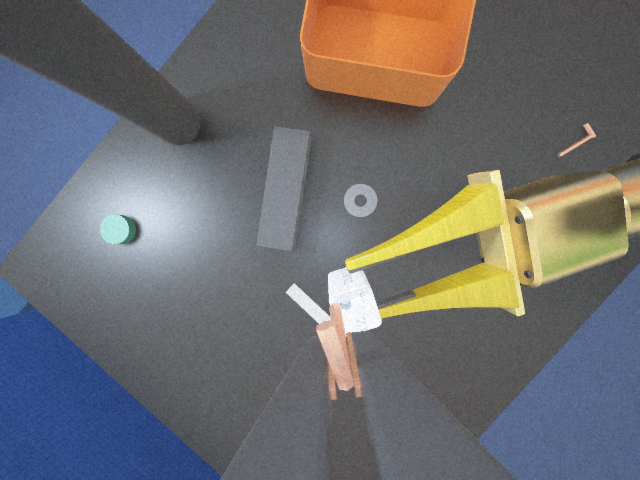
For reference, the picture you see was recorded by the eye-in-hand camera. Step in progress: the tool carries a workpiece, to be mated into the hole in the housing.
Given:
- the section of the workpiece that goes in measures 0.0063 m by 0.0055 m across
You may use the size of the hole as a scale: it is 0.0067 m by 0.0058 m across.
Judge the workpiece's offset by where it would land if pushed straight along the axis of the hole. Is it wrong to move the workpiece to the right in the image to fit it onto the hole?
No
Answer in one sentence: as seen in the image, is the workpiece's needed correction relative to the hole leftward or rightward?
Its needed correction is rightward.
